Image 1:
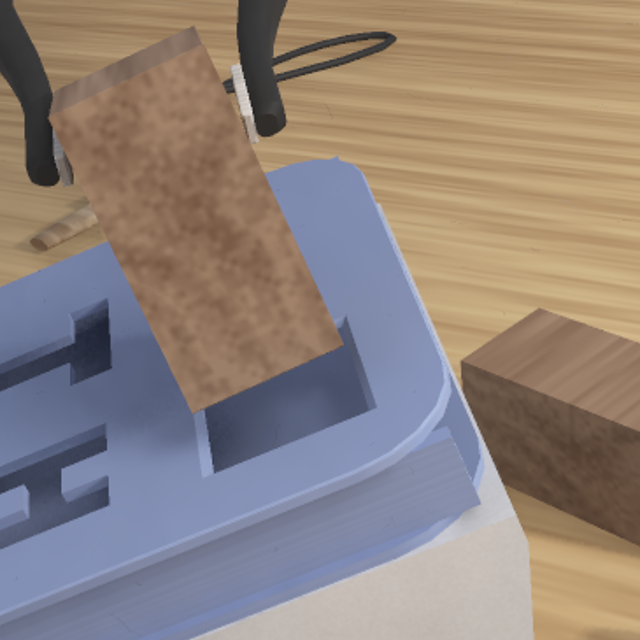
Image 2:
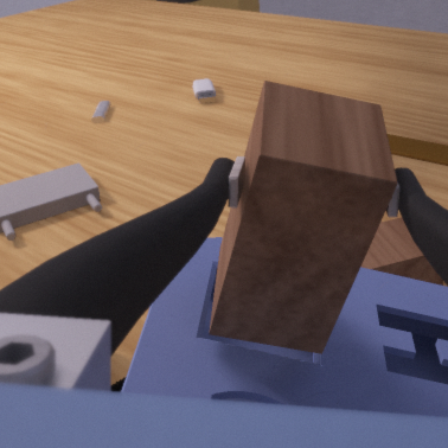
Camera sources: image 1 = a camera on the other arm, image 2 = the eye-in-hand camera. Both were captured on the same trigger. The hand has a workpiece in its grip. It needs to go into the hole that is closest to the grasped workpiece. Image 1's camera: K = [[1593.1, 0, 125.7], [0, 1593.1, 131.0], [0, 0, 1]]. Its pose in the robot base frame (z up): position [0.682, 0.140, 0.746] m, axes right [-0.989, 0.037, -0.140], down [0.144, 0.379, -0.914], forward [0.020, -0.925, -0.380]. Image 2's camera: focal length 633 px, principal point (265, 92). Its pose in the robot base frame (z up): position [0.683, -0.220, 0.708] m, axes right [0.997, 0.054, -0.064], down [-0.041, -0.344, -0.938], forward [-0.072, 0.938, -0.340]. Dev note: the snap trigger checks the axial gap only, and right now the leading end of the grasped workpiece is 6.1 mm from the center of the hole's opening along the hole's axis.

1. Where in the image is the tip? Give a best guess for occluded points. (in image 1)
(260, 354)
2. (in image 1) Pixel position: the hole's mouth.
(277, 393)
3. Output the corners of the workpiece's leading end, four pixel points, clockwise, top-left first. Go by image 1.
(185, 361), (322, 299), (344, 345), (192, 414)
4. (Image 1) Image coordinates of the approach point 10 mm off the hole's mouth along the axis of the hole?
(254, 345)
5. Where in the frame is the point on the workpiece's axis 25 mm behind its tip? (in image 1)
(197, 222)
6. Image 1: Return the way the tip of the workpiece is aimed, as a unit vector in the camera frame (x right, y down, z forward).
[0.43, 0.89, 0.16]
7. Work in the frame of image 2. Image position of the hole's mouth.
(262, 308)
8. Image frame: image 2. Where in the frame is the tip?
(267, 298)
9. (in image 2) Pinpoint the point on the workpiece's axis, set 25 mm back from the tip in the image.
(292, 226)
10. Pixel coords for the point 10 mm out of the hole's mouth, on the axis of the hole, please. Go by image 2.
(271, 276)
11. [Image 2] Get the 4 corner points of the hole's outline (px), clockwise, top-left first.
(217, 265), (313, 286), (315, 359), (202, 334)
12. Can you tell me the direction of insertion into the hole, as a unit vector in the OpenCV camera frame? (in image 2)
[-0.22, 0.91, 0.35]
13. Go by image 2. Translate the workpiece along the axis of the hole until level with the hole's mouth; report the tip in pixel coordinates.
(262, 317)
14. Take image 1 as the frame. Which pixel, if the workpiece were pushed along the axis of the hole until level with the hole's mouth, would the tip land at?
(274, 382)
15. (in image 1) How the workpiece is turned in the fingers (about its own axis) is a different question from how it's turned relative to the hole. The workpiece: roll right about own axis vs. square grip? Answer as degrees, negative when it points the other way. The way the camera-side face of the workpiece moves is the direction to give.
+2.2
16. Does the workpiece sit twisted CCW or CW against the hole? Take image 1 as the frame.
It sits twisted 3.8° CCW.
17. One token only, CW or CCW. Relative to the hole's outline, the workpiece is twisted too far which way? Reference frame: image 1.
CCW
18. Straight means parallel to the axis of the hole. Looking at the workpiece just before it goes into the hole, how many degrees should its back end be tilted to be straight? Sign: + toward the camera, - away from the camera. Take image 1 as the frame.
+11.7°
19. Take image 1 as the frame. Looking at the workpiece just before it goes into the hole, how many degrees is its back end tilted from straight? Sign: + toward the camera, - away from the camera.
-11.7°
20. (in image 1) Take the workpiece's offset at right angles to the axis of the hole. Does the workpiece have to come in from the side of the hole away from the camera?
Yes
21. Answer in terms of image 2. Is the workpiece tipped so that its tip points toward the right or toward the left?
Its tip points toward the left.
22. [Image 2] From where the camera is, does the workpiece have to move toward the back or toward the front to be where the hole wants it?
back
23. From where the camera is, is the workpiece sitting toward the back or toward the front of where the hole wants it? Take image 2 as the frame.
front
